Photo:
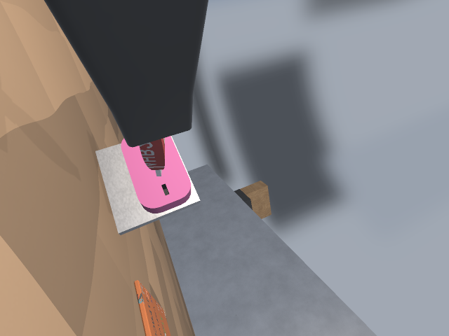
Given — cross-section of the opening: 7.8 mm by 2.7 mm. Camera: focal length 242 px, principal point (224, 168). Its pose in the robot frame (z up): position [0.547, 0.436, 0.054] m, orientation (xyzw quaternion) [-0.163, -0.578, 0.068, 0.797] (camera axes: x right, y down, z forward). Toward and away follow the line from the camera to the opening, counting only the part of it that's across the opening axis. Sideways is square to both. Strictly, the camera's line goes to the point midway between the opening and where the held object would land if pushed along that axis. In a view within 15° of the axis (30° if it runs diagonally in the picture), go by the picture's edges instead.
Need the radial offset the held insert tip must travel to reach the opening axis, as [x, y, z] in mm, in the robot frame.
[-3.0, -4.4, 0.4]
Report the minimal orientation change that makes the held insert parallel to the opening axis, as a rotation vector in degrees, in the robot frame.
[1, 2, -3]
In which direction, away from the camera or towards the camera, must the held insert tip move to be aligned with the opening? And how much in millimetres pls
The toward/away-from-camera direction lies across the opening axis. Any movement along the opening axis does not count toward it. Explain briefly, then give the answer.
Tip at (159, 169), opening at (165, 189)
Gap along the axis ≈ 37.6 mm
Pushed straight in, it lands at (167, 197)
Its miss has a component of 7.8 px towards the camera
Scale that way ≈ 1.47 px/mm
Offset = 7.8 / 1.47 = 5.3 mm
Answer: 5.3 mm away
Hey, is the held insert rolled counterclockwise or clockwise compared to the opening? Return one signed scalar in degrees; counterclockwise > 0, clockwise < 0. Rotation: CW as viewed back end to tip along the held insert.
-19
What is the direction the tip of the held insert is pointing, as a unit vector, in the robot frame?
[-0.85, 0.52, -0.04]
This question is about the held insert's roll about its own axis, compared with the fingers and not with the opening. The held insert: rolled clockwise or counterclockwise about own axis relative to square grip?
Clockwise
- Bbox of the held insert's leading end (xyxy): [156, 163, 161, 176]
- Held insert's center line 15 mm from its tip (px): (156, 155)
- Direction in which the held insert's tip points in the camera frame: [-0.15, 0.43, 0.89]
